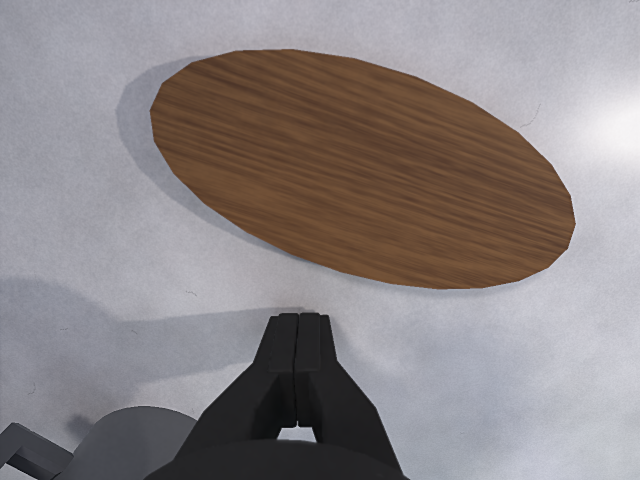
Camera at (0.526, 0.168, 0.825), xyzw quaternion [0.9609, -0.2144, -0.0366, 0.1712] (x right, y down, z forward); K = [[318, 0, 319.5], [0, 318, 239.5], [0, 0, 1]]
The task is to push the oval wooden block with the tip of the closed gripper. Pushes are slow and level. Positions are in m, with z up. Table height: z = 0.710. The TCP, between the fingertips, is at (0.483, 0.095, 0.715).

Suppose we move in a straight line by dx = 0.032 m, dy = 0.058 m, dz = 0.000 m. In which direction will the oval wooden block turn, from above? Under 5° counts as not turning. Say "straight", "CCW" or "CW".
CW
